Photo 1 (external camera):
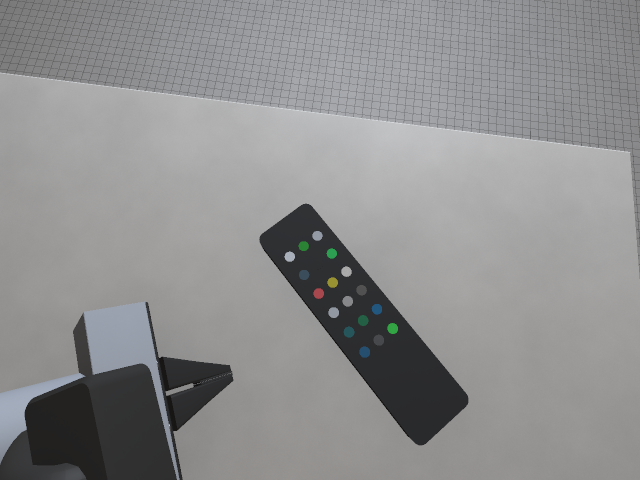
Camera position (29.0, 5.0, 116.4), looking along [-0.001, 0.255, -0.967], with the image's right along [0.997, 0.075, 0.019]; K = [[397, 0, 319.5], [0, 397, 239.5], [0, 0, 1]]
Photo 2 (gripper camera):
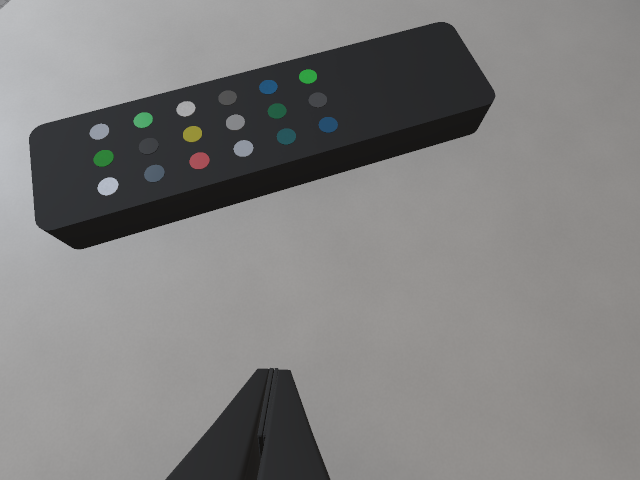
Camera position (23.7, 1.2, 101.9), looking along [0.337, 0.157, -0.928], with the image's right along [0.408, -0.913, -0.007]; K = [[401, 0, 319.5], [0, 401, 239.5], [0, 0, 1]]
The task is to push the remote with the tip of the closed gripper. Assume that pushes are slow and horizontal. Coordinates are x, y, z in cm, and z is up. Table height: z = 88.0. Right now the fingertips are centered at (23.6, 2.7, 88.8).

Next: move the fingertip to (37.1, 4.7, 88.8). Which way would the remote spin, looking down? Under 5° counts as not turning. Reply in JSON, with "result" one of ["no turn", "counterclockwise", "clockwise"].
{"result": "counterclockwise"}
